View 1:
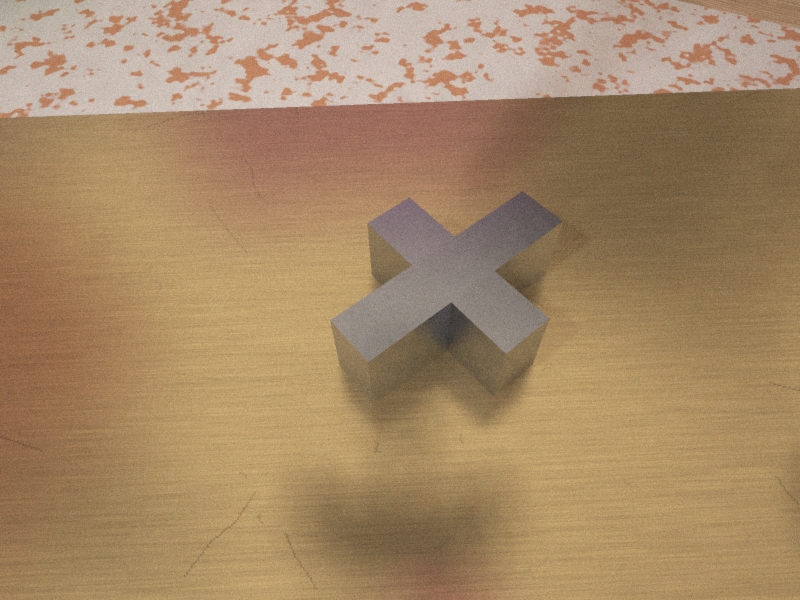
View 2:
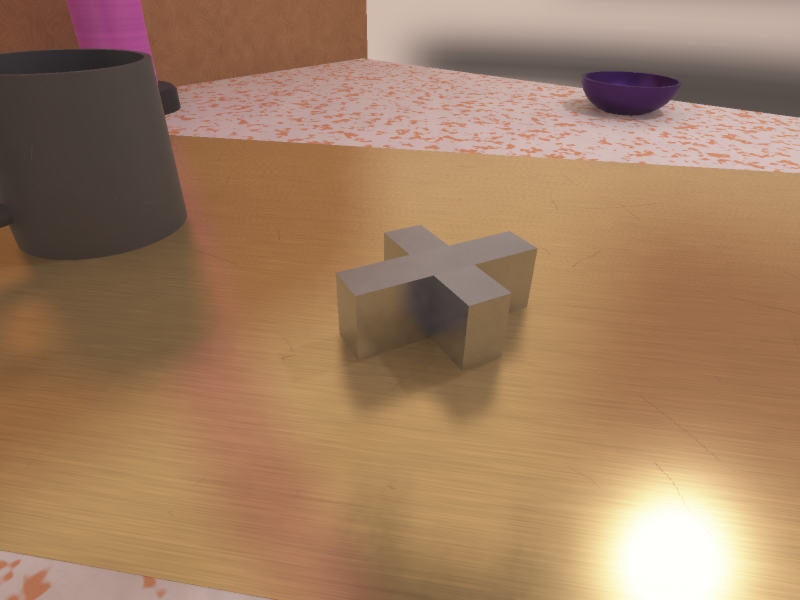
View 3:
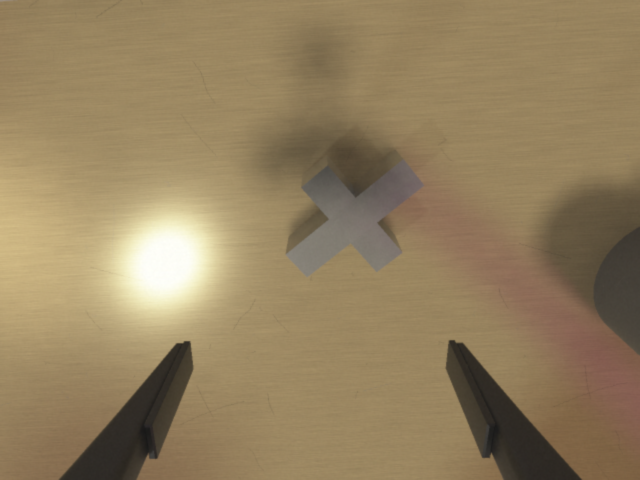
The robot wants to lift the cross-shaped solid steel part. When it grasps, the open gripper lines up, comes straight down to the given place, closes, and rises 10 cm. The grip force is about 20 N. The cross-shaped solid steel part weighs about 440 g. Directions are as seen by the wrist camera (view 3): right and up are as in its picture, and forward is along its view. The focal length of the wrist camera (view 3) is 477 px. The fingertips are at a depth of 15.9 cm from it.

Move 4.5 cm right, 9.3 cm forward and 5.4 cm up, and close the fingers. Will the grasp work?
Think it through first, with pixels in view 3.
Open fingertips: [324, 211] and [485, 210]
Their height above the table: 1.6 cm
Way in: a finger hits the cross-shaped solid steel part at [321, 225].
Answer: No
